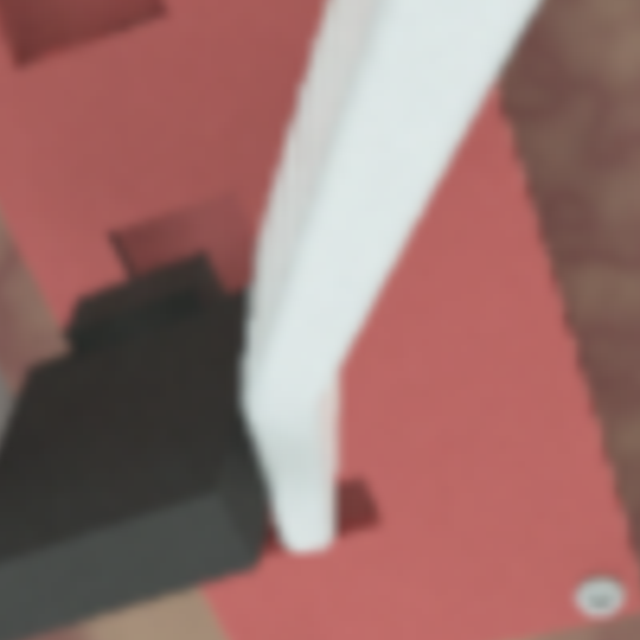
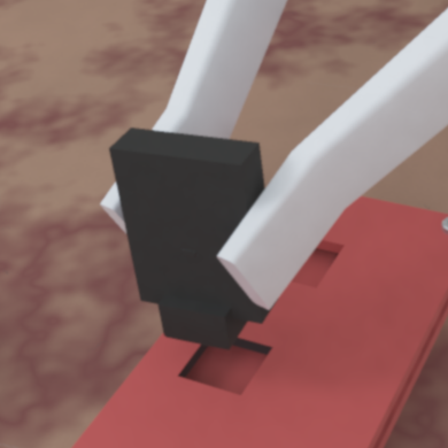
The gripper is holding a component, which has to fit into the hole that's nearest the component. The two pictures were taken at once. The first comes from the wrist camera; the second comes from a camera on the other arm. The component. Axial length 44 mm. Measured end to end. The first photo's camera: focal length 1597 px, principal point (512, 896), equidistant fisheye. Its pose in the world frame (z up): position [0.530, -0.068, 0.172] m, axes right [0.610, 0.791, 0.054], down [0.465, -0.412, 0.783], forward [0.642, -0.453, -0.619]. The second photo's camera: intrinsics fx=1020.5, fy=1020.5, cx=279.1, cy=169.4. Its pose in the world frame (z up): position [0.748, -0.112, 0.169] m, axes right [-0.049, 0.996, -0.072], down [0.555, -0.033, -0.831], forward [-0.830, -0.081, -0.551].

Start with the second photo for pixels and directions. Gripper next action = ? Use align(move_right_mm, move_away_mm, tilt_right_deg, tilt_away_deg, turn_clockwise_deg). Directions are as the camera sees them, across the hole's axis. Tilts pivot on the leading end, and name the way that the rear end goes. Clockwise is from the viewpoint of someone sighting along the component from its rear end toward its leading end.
align(1.6, -0.5, 1, -3, 3)
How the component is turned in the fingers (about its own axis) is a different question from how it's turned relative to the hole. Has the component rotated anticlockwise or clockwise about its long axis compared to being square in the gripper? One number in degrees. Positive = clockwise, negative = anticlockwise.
-18
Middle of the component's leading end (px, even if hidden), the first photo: (172, 326)
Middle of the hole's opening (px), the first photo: (195, 268)
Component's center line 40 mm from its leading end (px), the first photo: (100, 550)
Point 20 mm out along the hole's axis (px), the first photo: (176, 360)
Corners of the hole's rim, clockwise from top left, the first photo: (105, 233), (235, 190), (284, 303), (158, 342)
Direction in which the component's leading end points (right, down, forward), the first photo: [0.00, -0.77, 0.64]
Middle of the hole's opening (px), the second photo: (225, 361)
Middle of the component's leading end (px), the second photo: (212, 322)
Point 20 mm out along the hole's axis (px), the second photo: (216, 292)
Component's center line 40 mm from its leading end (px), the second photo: (186, 162)
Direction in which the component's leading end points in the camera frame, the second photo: [0.10, 0.86, 0.50]
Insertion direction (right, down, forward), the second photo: [0.07, 0.83, 0.55]
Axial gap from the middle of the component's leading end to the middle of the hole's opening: 11.5 mm
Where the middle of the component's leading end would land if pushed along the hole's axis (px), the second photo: (218, 360)
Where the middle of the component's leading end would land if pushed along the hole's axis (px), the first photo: (183, 275)
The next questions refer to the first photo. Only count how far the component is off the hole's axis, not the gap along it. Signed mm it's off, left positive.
1.1 mm
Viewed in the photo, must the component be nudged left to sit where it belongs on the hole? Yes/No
No
